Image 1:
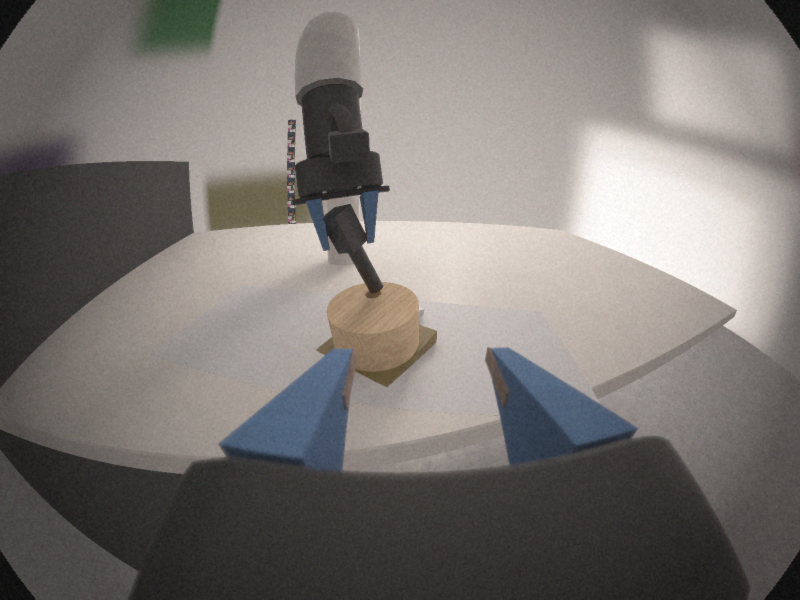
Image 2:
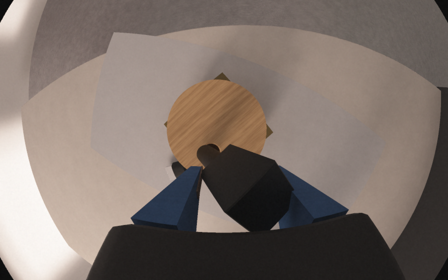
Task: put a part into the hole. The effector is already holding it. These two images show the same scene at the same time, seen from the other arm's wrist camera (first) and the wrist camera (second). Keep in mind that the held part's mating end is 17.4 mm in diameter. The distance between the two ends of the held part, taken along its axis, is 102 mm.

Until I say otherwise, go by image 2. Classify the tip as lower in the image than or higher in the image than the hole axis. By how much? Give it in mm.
lower, 0.1 mm
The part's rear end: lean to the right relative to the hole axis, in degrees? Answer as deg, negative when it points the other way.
19.8
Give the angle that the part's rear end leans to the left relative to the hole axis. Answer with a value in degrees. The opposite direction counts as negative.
-19.8
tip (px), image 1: [376, 288]
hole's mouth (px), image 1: [372, 293]
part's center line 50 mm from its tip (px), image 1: [357, 253]
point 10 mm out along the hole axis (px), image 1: [371, 286]
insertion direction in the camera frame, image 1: [0.05, 0.84, 0.54]
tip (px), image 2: [205, 153]
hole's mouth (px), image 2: [211, 152]
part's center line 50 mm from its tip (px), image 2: [222, 168]
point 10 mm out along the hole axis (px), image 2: [210, 154]
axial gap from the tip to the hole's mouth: 6.0 mm
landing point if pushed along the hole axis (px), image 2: [206, 152]
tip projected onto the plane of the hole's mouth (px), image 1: [376, 292]
